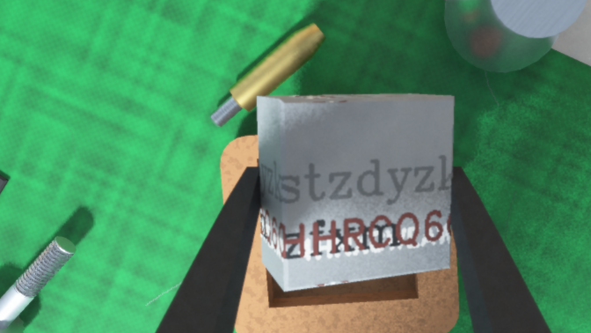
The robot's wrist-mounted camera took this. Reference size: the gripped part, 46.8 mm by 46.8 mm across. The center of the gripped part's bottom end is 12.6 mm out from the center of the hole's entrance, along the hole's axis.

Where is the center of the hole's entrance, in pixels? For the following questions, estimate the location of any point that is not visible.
[338, 229]
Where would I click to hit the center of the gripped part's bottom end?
[337, 174]
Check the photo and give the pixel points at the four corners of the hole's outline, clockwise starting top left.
[256, 158], [410, 148], [418, 298], [268, 308]
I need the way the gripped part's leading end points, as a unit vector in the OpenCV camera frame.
[-0.37, -0.15, 0.92]
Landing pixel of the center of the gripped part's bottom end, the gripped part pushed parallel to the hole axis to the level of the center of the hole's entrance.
[338, 170]
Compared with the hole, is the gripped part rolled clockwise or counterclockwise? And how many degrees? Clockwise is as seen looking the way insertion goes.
Clockwise, 3 degrees
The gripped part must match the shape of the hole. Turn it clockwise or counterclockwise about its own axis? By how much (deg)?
Counterclockwise, 3 degrees
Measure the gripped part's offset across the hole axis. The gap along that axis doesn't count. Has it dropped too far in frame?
No
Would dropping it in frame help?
Yes
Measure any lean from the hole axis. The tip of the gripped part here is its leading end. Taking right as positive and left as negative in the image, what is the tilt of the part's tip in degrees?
-22°
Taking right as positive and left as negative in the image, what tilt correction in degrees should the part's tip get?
22°
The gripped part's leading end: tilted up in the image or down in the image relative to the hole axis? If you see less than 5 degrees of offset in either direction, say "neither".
neither
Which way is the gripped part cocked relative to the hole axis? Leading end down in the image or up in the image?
Up
